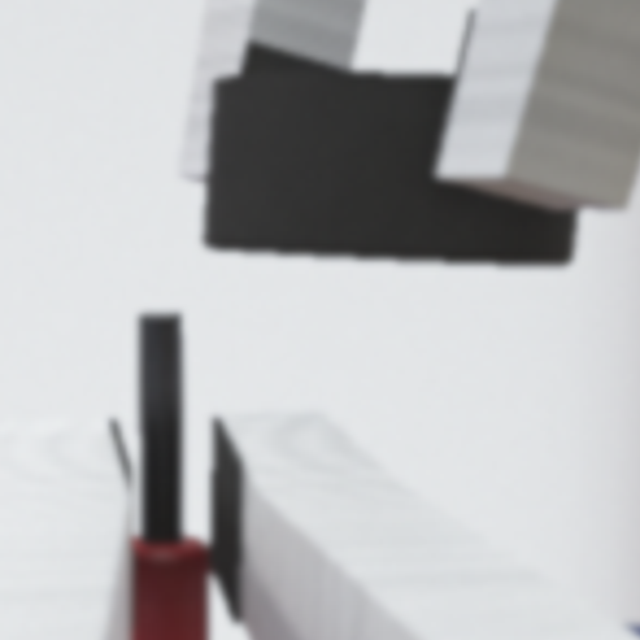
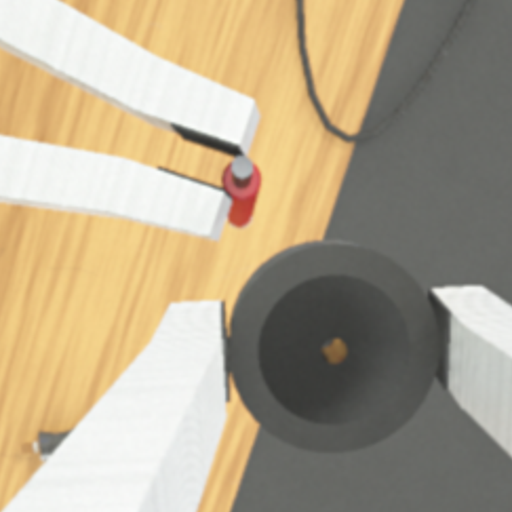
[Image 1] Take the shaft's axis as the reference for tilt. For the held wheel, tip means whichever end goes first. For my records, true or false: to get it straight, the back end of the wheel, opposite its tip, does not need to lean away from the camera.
True
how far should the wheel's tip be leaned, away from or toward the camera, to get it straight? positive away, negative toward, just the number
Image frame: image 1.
+3°
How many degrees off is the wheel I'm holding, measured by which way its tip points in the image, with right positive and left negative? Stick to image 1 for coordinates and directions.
-4°
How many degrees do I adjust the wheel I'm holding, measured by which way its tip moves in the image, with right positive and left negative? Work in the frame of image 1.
4°
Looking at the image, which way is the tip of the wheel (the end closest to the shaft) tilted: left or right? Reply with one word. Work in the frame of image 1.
left
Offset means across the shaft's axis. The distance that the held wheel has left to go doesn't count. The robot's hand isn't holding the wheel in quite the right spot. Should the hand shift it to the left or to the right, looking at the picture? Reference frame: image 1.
It should shift it to the left.
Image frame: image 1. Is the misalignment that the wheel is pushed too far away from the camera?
Yes
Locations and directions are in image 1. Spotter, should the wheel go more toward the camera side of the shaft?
Yes
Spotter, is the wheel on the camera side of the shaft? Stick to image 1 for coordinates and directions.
No
